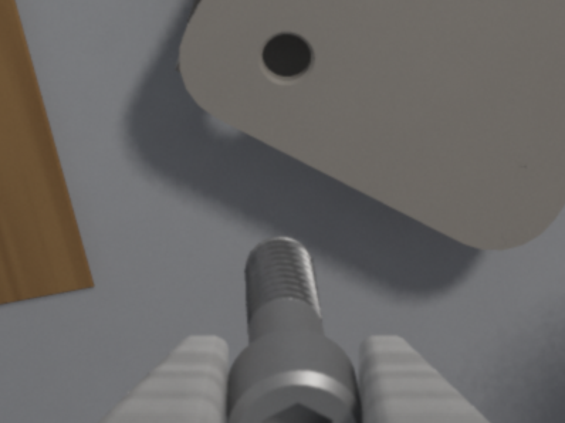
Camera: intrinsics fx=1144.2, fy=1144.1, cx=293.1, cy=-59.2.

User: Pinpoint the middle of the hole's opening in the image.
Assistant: (286, 58)
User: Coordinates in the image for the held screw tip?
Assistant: (279, 266)
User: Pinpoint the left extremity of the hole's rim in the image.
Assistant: (261, 58)
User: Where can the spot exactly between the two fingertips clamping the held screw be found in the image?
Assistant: (293, 364)
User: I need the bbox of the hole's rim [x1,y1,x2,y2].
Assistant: [261, 35, 311, 81]
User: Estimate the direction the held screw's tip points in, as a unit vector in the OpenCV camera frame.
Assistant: [-0.06, -0.23, 0.97]
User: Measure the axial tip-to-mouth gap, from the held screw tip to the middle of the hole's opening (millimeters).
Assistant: 72.6 mm
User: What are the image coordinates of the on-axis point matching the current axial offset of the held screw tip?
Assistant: (282, 275)
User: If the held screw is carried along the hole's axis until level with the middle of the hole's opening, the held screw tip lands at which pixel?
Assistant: (284, 52)
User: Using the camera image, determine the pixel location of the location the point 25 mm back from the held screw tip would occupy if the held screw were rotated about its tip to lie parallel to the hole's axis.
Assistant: (275, 405)
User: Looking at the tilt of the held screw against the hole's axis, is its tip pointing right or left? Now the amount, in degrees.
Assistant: left, 3.7 degrees
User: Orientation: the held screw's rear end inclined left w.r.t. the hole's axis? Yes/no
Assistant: no
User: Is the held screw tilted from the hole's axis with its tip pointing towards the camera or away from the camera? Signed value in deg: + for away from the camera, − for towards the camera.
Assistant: 0.5
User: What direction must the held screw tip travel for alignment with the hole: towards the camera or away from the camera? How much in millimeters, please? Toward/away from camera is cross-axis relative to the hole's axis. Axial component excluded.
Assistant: away, 1.2 mm
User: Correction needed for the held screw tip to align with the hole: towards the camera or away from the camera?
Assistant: away
